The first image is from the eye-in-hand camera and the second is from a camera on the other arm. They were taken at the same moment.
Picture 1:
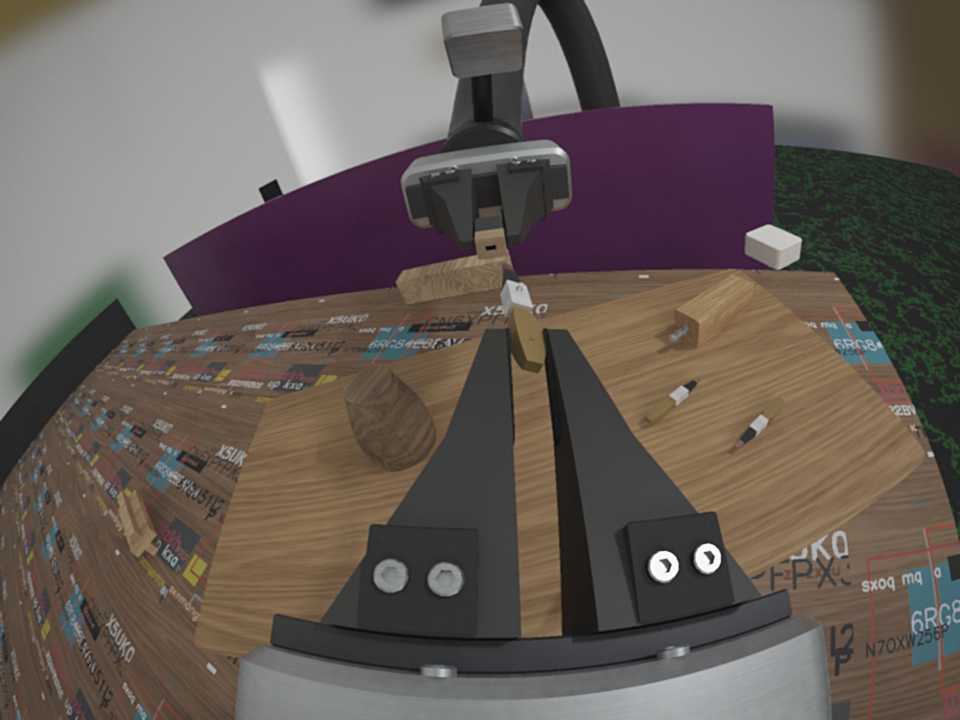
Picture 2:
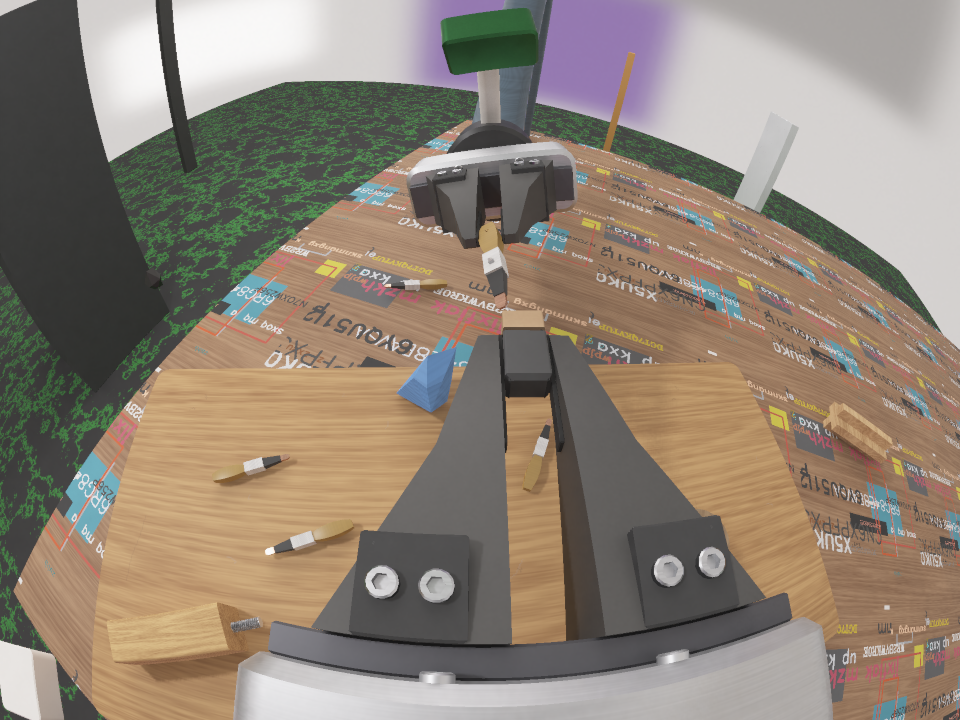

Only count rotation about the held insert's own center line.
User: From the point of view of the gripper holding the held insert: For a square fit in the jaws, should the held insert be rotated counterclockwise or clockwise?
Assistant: Counterclockwise

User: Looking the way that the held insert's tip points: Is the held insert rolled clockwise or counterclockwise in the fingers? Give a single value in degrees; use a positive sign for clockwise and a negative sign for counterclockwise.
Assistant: 20

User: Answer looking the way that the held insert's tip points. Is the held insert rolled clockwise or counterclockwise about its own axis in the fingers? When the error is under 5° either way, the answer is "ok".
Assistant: Clockwise
